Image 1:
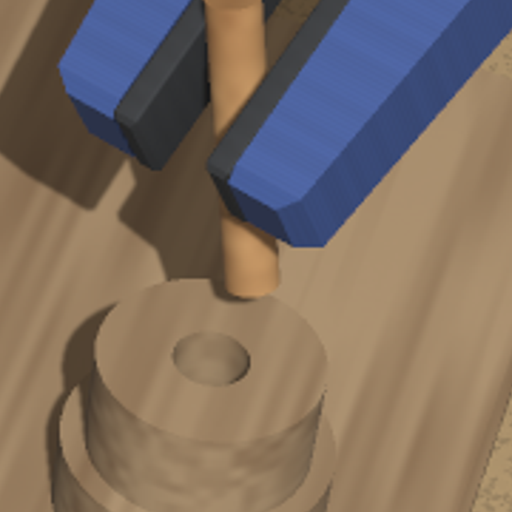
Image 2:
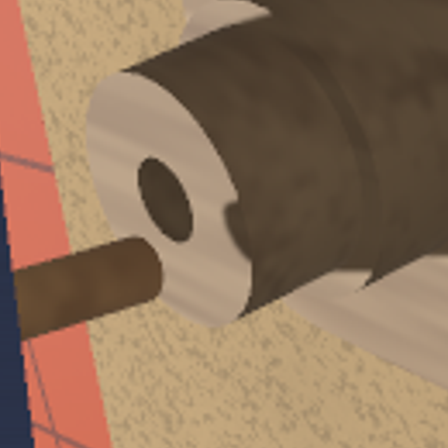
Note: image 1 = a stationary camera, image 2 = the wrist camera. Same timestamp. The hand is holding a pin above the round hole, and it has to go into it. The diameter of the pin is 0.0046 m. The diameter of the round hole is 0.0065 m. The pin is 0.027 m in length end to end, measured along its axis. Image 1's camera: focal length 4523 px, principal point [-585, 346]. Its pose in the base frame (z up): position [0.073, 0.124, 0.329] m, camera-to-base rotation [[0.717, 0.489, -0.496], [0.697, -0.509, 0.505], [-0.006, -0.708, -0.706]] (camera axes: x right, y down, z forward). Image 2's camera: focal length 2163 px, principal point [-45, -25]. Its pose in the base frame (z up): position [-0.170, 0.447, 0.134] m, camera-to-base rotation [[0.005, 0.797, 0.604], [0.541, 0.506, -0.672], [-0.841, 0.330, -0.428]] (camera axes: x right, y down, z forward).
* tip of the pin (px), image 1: [252, 282]
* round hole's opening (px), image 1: [211, 358]
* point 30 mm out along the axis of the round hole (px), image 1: [256, 89]
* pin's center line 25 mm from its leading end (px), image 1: [234, 19]
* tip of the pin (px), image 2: [140, 268]
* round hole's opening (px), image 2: [165, 200]
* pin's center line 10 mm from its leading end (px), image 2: [27, 302]
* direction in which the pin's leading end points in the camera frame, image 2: [0.79, -0.14, 0.60]
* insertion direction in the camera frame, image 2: [0.84, -0.33, 0.43]
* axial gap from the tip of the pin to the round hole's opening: 0.6 cm
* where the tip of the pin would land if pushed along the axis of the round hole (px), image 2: [205, 237]
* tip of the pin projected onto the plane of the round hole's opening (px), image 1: [243, 330]
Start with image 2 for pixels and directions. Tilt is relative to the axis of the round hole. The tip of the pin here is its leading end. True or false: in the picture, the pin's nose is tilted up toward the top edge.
False
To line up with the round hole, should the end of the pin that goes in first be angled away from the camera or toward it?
toward
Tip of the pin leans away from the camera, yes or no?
Yes
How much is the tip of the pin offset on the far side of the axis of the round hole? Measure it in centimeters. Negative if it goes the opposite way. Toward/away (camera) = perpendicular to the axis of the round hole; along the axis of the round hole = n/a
-0.3
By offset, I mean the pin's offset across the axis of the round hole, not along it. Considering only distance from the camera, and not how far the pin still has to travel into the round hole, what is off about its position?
It is too close to the camera
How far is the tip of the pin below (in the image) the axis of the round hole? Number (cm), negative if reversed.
0.4
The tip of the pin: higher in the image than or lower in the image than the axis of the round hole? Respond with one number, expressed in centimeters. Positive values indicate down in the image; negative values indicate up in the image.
0.4
